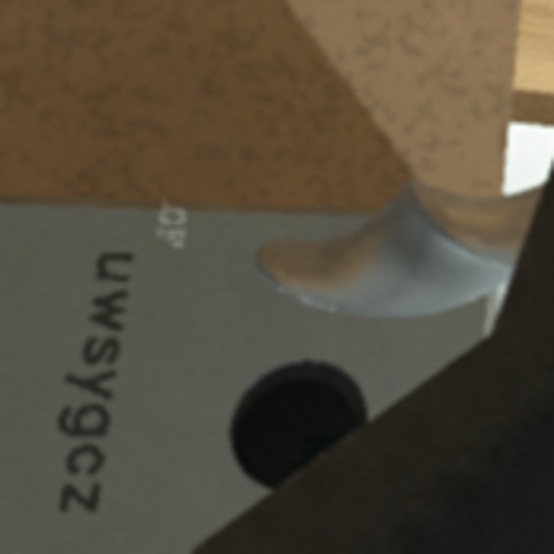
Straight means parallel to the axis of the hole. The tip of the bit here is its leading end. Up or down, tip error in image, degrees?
Down 2.4°
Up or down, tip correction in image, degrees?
Up 2.4°
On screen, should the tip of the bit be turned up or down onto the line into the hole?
up
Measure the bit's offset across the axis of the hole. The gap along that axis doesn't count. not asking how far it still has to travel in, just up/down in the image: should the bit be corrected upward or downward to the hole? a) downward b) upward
a
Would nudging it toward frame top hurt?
Yes
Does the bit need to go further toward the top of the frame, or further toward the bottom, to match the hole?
Further toward the bottom
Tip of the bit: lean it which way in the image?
Right
